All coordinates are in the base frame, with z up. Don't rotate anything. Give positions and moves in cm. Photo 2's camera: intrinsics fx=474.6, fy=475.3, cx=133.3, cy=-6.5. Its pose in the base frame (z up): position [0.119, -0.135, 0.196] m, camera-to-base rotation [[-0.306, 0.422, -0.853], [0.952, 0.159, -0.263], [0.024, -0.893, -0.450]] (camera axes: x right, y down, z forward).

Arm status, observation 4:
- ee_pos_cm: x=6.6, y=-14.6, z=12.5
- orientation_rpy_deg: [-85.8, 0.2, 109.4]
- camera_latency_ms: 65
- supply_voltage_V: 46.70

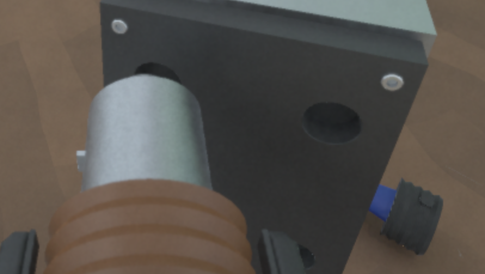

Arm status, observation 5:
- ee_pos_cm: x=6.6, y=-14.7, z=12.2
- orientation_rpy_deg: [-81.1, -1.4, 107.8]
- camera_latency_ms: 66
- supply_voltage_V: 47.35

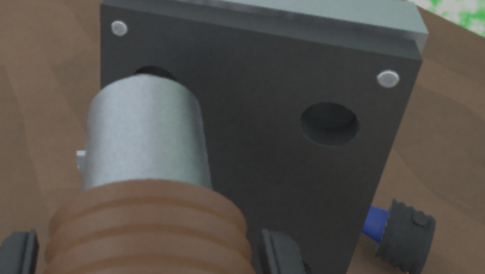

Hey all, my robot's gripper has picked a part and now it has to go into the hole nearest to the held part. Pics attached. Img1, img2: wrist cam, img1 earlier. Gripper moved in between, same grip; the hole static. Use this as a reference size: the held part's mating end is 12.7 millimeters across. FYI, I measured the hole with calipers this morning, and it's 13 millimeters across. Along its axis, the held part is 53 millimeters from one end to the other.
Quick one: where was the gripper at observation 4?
x=6.6, y=-14.6, z=12.5

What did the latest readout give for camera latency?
66 ms

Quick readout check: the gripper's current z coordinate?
12.2 cm

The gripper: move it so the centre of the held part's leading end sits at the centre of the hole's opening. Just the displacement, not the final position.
x=-1.1, y=0.0, z=-0.7
